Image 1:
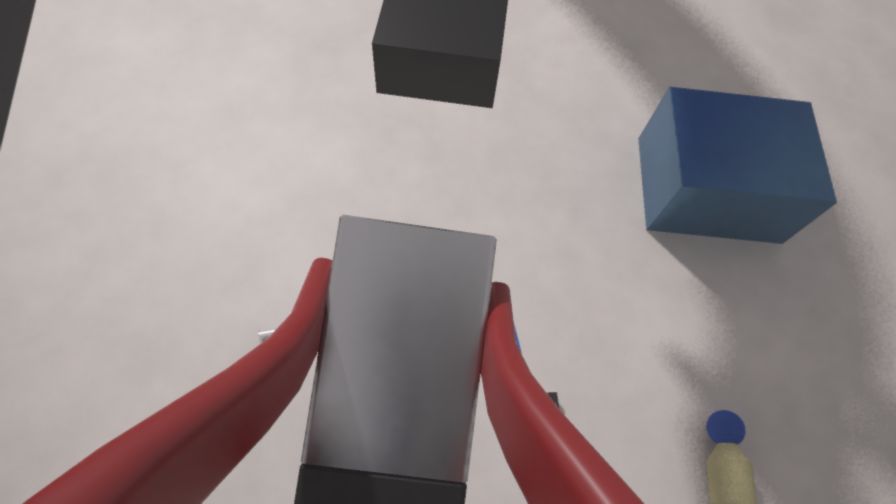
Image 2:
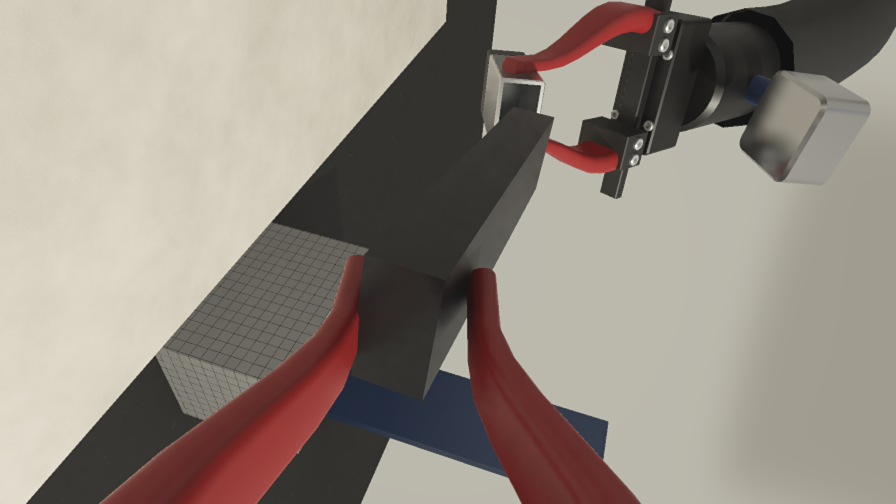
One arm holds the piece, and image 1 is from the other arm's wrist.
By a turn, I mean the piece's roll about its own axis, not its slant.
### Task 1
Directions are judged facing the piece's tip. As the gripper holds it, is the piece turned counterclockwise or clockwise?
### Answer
counterclockwise
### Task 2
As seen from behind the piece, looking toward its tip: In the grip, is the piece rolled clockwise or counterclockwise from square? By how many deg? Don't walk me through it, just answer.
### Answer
clockwise, 3°
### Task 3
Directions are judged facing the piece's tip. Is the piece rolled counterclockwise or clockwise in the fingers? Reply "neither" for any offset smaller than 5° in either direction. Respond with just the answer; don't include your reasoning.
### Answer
neither
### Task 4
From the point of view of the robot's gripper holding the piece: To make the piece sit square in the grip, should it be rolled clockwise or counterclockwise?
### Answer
counterclockwise
